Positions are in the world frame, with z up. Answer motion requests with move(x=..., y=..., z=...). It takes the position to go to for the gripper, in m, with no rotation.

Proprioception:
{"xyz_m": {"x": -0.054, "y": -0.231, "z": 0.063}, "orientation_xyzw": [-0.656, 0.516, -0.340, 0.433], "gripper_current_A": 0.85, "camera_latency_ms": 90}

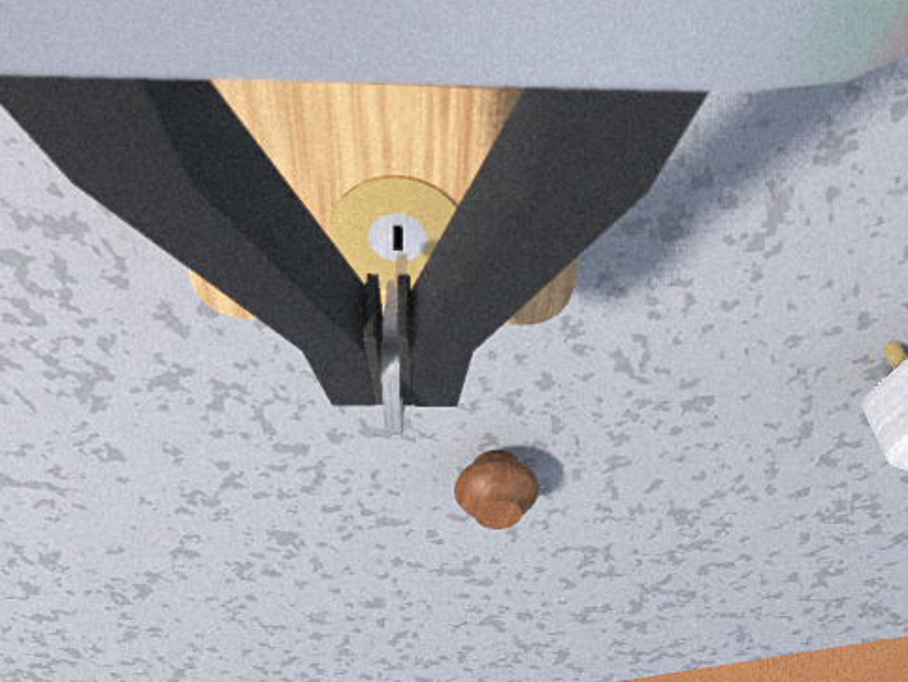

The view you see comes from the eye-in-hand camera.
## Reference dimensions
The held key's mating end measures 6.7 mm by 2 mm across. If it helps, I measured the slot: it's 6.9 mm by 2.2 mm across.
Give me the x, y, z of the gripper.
{"x": -0.054, "y": -0.231, "z": 0.063}
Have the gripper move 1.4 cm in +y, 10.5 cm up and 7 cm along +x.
move(x=0.016, y=-0.217, z=0.168)
